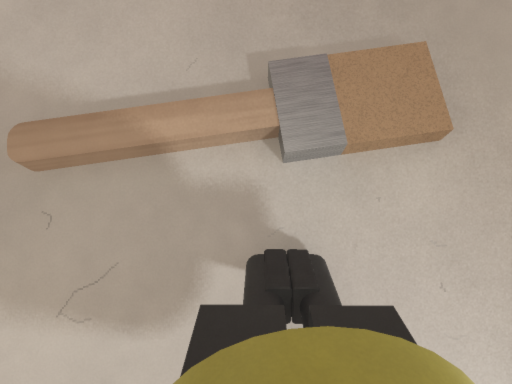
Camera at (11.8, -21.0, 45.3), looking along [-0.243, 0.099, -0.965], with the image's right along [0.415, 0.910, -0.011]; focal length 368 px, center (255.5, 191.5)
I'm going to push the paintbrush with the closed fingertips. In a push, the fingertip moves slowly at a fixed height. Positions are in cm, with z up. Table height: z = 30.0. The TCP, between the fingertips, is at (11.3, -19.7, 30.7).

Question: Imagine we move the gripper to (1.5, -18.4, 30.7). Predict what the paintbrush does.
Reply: It slides, and turns clockwise by about 25° (seen from above).
